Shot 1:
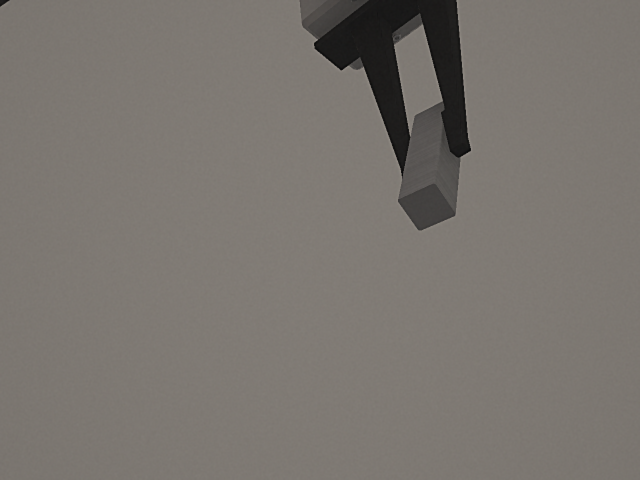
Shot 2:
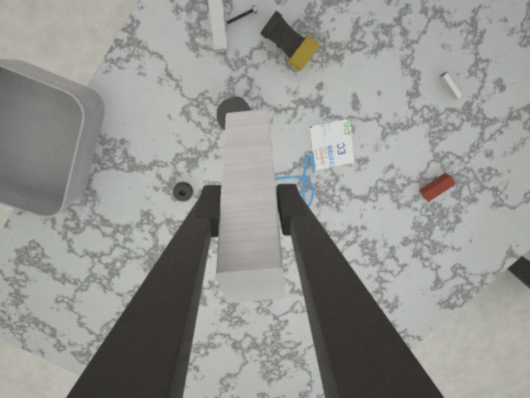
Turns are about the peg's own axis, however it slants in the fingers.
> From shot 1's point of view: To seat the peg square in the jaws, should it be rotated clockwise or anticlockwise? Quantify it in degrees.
6° anticlockwise
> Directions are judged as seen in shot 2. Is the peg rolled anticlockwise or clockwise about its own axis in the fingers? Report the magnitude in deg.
6° anticlockwise
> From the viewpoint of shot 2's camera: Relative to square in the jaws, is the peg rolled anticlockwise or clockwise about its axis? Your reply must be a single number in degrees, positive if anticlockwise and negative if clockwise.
6
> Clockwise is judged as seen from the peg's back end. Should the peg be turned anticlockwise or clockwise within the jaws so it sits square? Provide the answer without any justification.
clockwise
